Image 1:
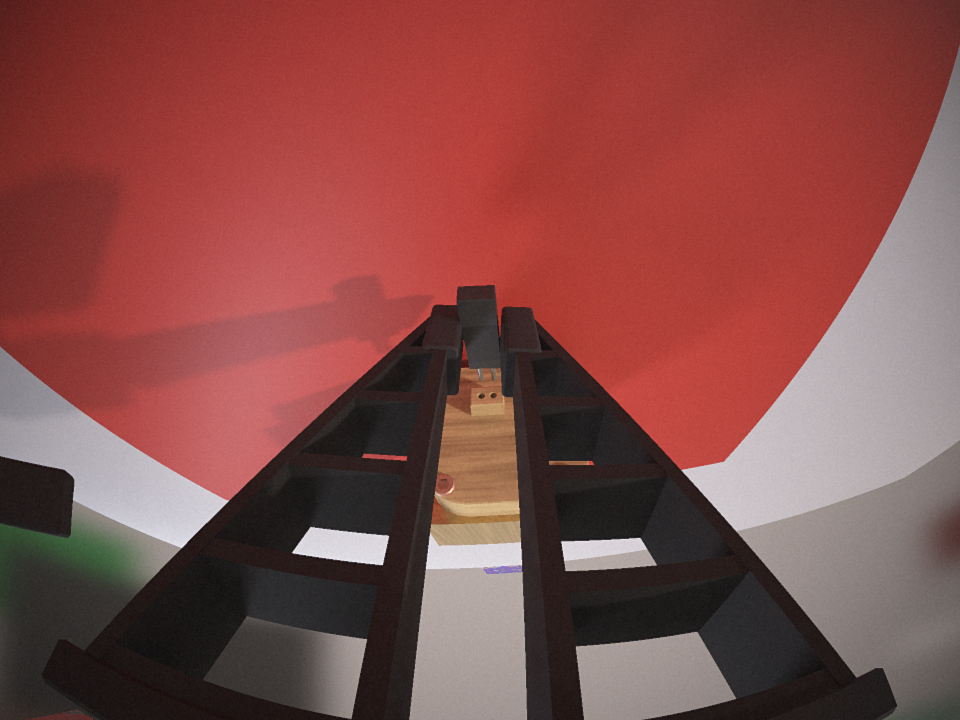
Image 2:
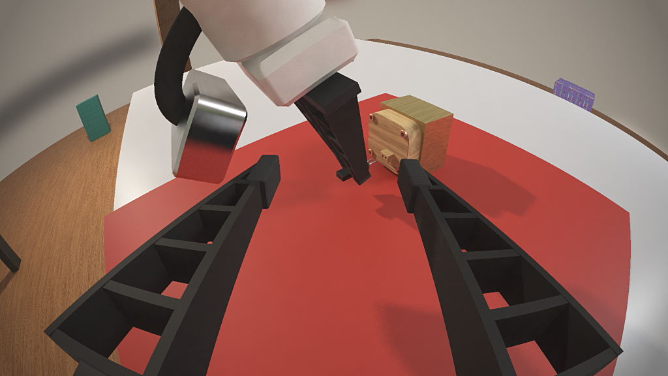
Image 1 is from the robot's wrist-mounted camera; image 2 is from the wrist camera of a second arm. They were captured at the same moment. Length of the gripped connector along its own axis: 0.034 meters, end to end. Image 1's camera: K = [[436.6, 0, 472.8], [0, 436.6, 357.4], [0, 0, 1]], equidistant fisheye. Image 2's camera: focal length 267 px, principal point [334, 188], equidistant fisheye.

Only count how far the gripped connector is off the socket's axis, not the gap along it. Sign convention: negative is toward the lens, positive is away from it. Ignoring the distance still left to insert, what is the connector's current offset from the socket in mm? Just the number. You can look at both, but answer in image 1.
-0.6
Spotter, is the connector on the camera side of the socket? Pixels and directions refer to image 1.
Yes
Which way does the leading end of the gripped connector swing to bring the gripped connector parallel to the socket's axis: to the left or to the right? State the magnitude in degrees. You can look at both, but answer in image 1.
Left, 3°
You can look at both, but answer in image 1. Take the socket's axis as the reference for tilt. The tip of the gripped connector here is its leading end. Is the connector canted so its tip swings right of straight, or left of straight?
Right
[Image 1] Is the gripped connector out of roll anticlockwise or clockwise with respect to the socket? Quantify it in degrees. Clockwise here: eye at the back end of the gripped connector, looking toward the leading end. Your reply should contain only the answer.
Clockwise, 4°
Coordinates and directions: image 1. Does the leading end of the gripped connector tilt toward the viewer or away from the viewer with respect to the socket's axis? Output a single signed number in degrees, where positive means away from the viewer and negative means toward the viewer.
0
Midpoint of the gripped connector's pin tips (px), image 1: [487, 378]
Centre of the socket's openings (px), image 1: [487, 395]
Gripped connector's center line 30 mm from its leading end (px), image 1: [477, 306]
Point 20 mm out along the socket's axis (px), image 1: [485, 356]
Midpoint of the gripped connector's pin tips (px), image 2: [374, 160]
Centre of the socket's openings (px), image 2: [384, 156]
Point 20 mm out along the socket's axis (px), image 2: [364, 165]
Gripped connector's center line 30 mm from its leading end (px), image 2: [344, 174]
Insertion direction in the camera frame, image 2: [0.84, -0.37, 0.40]
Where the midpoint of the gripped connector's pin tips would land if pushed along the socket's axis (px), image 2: [383, 156]
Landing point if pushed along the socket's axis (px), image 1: [488, 397]
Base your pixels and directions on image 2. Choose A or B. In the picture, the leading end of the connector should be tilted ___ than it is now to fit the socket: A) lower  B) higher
A
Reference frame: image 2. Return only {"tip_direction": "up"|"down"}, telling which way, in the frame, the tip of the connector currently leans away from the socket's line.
{"tip_direction": "up"}
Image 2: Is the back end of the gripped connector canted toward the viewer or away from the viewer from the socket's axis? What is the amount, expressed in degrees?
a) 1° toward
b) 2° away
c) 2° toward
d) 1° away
c
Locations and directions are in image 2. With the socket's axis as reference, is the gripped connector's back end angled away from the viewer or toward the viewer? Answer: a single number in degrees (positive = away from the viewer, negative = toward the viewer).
-2
